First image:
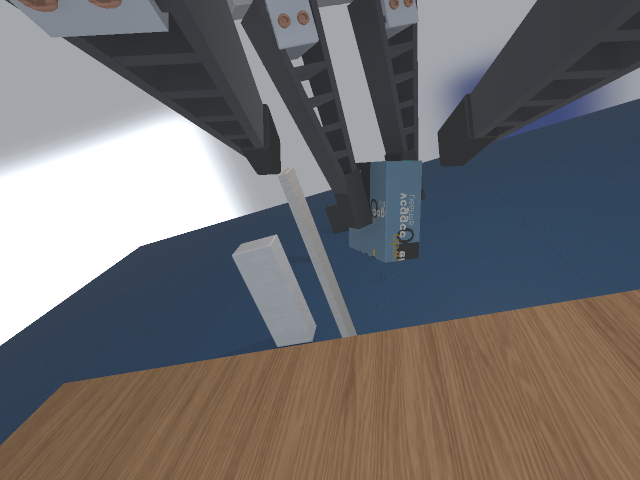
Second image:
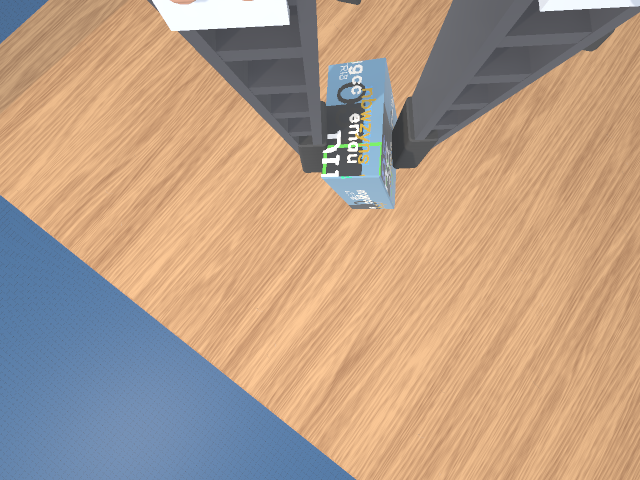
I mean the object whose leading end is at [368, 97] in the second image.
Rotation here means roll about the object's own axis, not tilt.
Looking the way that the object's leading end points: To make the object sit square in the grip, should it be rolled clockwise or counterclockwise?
Clockwise
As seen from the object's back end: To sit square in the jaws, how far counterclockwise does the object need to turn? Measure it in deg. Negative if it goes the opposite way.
-16
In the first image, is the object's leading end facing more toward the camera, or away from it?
Toward
